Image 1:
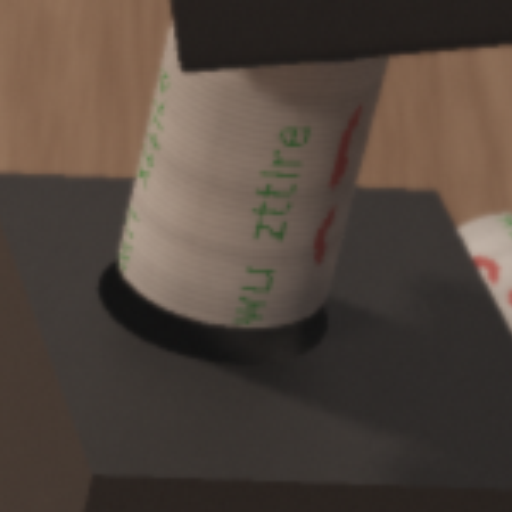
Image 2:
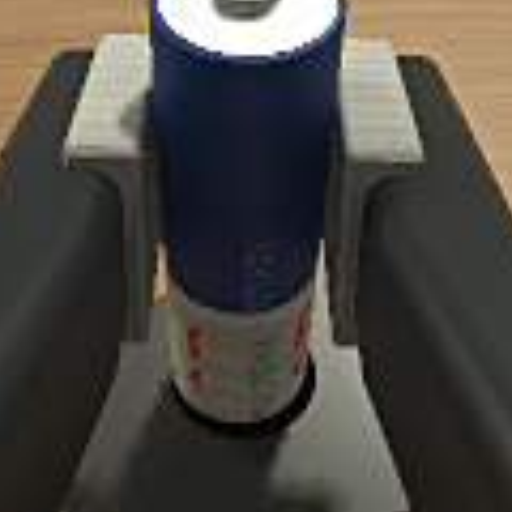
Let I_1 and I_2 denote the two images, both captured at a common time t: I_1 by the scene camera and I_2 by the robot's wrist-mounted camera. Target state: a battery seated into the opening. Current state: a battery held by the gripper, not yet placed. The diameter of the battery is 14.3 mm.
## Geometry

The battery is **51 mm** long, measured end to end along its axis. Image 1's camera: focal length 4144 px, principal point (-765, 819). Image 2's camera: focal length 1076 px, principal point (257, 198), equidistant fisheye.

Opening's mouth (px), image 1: (212, 304)
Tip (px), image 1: (221, 278)
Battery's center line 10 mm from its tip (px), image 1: (253, 149)
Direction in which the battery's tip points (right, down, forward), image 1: [-0.07, 0.79, 0.61]
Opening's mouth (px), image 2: (243, 375)
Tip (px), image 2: (238, 365)
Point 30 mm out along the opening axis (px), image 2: (247, 196)
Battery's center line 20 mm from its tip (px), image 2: (241, 251)
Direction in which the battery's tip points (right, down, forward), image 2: [-0.03, 0.65, 0.76]
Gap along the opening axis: 2.4 mm
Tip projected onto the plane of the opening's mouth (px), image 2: (238, 376)
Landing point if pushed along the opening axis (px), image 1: (214, 308)
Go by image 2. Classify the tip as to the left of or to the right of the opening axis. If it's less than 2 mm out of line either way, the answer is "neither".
neither
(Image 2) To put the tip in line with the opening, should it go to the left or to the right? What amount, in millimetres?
Right, 0.5 mm
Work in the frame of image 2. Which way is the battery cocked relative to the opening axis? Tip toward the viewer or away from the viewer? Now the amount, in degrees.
0.0 degrees
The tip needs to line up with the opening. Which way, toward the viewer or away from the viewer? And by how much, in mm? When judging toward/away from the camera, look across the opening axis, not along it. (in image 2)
Away, 0.2 mm
